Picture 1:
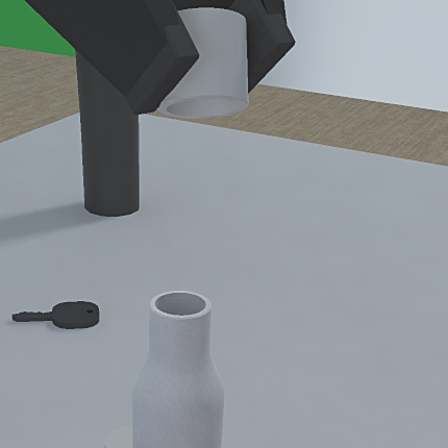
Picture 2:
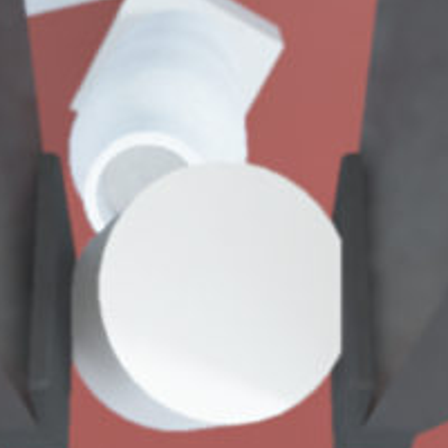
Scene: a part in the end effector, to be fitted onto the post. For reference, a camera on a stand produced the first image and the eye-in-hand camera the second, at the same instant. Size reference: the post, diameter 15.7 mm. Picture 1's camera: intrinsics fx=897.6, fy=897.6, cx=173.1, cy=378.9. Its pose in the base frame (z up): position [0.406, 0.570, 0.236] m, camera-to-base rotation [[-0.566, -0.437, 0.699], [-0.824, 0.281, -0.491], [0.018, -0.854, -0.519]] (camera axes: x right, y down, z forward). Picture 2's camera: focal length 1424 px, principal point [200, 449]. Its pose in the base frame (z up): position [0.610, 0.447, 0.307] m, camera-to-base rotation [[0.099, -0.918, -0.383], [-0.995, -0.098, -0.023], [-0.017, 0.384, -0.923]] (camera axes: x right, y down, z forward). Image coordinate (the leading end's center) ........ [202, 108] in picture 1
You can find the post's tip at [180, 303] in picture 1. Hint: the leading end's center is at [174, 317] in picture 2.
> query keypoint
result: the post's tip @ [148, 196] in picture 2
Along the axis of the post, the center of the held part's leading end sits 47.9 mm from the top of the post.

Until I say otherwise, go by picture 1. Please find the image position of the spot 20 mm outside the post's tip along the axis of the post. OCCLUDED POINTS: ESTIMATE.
[182, 228]

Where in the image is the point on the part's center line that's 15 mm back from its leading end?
[200, 40]

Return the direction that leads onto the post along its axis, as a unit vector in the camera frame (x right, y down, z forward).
[-0.02, 0.85, 0.52]

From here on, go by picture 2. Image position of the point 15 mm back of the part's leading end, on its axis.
[217, 297]

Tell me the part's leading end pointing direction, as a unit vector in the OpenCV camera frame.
[-0.25, 0.02, 0.97]

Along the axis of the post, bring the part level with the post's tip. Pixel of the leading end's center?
[187, 200]

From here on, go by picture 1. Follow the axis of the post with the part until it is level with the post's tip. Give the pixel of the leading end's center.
[196, 299]

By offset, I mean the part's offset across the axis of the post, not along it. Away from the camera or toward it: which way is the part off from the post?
away

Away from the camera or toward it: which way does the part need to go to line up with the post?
toward

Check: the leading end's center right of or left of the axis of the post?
right

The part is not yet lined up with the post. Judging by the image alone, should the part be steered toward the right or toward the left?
Toward the left

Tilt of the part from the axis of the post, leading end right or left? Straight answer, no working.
right

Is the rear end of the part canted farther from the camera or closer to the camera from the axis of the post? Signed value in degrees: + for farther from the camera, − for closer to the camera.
28

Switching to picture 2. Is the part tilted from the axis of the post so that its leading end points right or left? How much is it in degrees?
left, 15°
